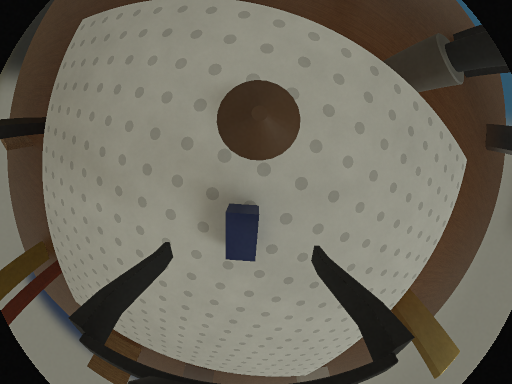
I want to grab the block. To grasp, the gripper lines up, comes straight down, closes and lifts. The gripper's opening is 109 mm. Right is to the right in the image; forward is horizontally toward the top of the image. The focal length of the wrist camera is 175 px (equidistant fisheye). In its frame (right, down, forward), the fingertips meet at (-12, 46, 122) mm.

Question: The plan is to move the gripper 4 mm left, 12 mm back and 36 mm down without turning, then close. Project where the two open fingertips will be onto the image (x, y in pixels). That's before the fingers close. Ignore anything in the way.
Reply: (184, 240) and (295, 243)

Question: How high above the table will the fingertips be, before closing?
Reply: 7 mm

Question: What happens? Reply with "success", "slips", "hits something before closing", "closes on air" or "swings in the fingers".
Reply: success

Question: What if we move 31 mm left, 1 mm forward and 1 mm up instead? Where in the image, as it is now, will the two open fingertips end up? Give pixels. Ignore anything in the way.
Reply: (140, 244) and (272, 254)

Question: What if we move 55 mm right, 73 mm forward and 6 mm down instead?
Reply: (237, 149) and (381, 158)

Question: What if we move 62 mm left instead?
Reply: (116, 241) and (230, 255)
